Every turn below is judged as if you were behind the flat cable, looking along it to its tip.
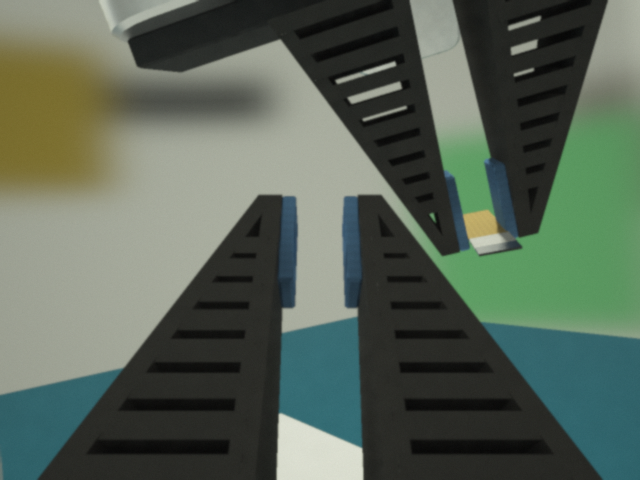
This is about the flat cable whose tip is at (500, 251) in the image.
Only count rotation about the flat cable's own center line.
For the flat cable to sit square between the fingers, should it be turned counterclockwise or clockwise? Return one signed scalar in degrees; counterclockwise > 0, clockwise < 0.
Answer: -4
